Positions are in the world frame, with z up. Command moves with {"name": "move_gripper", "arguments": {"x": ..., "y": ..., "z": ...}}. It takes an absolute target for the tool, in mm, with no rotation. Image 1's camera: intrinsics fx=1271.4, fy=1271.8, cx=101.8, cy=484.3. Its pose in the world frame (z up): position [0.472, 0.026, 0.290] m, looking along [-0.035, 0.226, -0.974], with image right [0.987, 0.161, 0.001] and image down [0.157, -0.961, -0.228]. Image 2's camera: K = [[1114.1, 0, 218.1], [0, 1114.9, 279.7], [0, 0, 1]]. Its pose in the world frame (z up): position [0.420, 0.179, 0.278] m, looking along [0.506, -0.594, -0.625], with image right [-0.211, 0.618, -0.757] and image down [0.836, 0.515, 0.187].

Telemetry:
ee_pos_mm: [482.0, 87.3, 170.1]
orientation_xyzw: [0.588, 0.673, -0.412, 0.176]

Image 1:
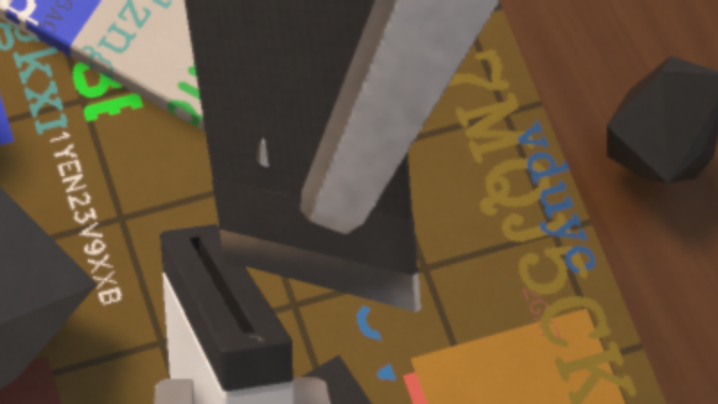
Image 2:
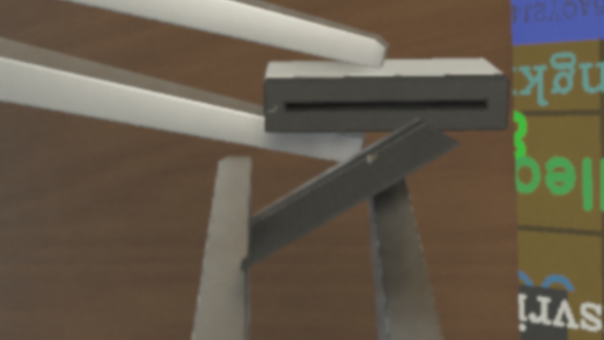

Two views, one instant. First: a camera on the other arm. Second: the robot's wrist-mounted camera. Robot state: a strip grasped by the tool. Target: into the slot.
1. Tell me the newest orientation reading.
[0.588, 0.673, -0.412, 0.176]
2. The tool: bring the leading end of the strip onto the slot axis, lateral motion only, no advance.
{"name": "move_gripper", "arguments": {"x": 471.5, "y": 89.4, "z": 165.0}}
